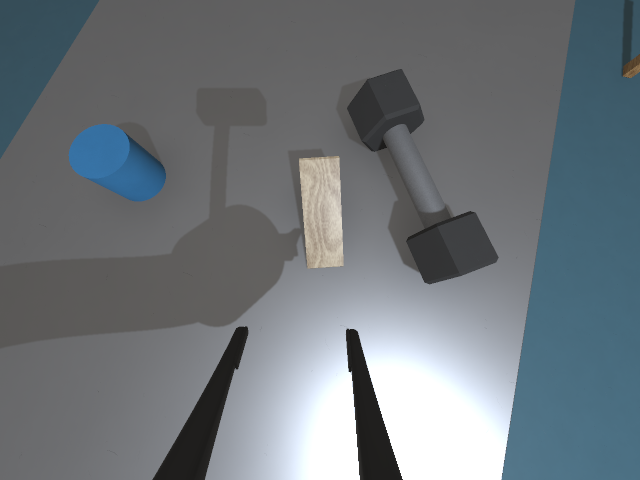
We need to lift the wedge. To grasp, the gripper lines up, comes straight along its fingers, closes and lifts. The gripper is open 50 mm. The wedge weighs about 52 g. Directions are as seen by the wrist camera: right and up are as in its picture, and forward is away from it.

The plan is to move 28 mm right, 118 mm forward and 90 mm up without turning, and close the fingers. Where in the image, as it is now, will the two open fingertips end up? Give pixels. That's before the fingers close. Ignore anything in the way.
[311, 193] and [363, 194]

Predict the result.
A finger hits the wedge on the way in.
